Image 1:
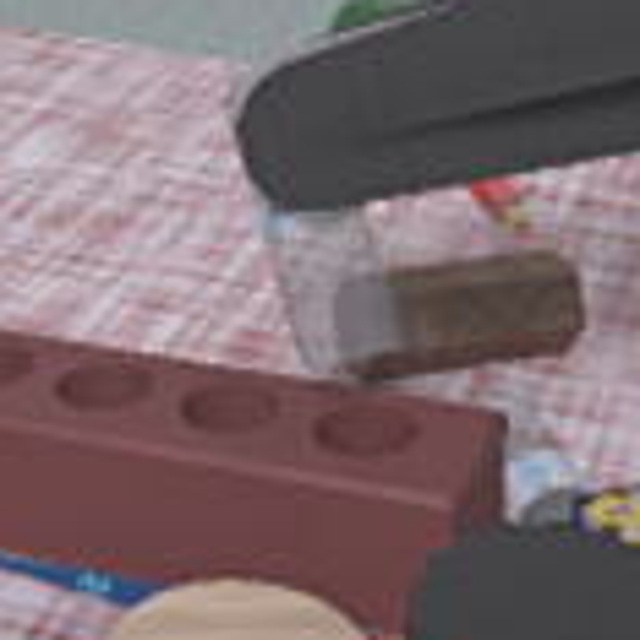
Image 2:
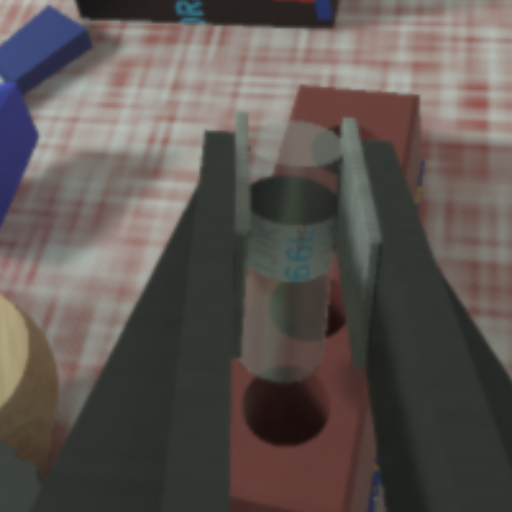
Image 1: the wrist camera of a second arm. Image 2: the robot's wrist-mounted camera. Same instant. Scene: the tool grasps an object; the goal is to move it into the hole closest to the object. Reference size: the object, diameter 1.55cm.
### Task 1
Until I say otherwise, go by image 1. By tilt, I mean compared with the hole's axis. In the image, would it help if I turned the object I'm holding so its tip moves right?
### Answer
No
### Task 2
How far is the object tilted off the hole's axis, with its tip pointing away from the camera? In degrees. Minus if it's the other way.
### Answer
-11
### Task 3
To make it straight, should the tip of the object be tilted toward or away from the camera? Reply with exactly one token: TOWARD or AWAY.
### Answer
AWAY
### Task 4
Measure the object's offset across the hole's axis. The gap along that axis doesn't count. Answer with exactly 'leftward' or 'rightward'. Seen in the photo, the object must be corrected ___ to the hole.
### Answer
rightward
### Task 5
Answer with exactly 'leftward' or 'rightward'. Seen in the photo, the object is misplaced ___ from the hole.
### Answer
leftward
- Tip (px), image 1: (353, 352)
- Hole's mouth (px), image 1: (365, 430)
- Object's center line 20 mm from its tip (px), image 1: (315, 225)
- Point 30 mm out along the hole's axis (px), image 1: (364, 247)
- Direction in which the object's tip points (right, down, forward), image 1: [0.29, 0.94, 0.16]
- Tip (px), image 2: (278, 354)
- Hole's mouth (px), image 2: (285, 404)
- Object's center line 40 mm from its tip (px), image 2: (294, 154)
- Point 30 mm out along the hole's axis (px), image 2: (269, 302)
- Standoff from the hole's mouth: 13.0 mm
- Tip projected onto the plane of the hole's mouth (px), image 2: (285, 396)
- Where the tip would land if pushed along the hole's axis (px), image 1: (354, 430)
